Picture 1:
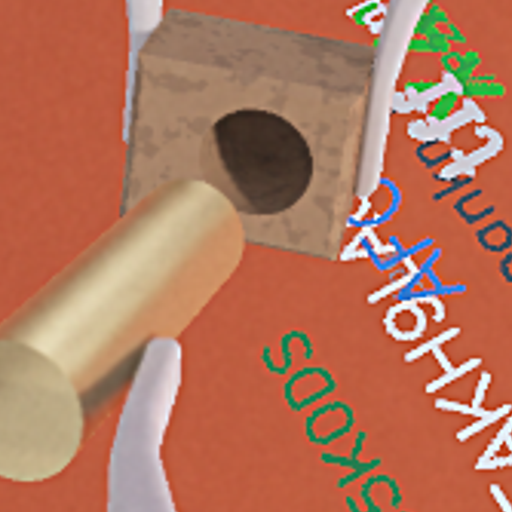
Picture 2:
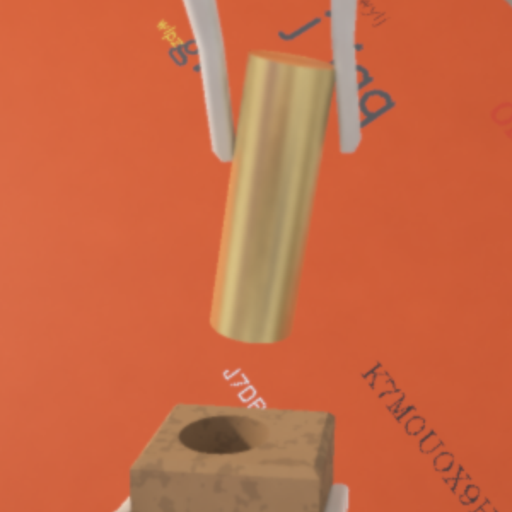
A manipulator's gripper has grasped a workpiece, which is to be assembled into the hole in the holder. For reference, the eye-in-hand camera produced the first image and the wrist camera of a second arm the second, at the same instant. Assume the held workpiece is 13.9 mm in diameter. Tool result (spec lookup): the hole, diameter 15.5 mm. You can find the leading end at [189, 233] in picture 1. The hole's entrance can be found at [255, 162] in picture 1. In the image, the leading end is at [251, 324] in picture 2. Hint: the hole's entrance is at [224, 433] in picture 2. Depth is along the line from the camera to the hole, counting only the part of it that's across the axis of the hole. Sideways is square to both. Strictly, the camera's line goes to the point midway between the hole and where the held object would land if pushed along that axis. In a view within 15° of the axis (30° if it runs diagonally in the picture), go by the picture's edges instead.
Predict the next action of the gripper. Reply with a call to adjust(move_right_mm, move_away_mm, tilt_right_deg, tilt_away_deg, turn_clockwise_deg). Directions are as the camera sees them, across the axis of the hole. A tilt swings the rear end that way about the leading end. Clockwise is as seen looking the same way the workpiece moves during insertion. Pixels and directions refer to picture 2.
adjust(-4.4, -0.1, -7, 7, 0)
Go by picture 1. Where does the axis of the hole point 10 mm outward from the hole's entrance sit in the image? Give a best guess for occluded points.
[240, 197]
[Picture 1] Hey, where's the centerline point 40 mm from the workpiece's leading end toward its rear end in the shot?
[39, 385]
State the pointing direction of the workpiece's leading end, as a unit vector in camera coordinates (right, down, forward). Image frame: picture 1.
[0.28, -0.14, 0.95]
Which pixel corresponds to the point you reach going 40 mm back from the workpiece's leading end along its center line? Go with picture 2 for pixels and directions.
[287, 92]
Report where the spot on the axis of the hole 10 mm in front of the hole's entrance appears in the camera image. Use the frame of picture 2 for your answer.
[225, 379]
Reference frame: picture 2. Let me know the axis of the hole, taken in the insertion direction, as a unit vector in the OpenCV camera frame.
[-0.04, 0.98, 0.19]
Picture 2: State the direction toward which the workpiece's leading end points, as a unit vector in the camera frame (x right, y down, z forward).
[-0.19, 0.94, 0.28]
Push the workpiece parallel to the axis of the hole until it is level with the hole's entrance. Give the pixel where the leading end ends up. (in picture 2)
[250, 432]
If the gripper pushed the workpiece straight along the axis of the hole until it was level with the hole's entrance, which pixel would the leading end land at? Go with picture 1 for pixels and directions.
[223, 163]
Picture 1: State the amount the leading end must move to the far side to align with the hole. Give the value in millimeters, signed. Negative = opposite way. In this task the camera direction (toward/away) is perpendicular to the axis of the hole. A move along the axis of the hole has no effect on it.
-2.1
